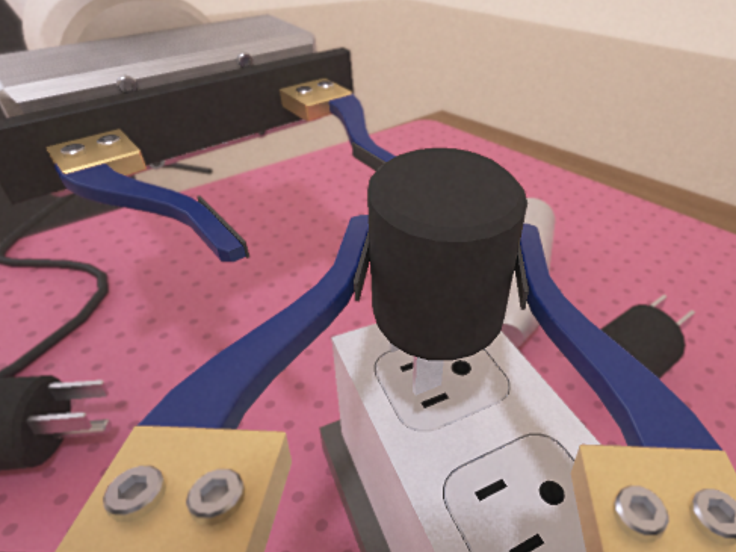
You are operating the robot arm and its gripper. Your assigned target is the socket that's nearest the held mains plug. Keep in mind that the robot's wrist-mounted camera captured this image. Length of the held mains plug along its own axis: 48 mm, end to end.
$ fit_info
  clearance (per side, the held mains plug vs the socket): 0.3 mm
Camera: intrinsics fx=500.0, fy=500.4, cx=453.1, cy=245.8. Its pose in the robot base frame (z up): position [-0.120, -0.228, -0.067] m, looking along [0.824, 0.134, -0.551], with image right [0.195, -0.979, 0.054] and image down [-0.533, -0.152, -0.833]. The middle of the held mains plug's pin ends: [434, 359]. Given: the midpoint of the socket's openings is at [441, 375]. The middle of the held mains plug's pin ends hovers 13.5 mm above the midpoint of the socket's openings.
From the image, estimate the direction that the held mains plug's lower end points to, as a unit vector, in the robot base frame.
[0.10, 0.04, -0.99]
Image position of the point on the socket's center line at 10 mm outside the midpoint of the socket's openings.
[443, 347]
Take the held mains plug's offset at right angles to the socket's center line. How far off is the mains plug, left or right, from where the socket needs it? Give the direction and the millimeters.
1.9 mm left
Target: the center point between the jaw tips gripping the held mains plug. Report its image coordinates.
[444, 225]
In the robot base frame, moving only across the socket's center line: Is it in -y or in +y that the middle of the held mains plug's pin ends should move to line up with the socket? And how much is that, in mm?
-y, 0.5 mm
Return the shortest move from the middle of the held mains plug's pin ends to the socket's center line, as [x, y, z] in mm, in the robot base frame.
[7.6, -0.5, 0.0]
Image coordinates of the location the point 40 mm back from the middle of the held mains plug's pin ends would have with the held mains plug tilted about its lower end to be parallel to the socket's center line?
[441, 206]
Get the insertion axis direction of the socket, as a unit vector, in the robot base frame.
[0.00, 0.00, -1.00]
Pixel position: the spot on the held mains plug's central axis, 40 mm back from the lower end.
[445, 219]
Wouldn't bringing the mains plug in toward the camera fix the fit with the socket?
No
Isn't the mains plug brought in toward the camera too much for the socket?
Yes
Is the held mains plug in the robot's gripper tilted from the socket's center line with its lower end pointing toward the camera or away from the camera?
Away
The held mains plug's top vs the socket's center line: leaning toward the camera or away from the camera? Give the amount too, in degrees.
Toward, 6°
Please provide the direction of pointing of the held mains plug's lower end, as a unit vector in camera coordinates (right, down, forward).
[-0.07, 0.77, 0.64]
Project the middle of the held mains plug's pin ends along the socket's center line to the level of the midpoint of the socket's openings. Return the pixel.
[432, 398]
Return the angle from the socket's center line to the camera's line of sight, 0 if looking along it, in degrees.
42°
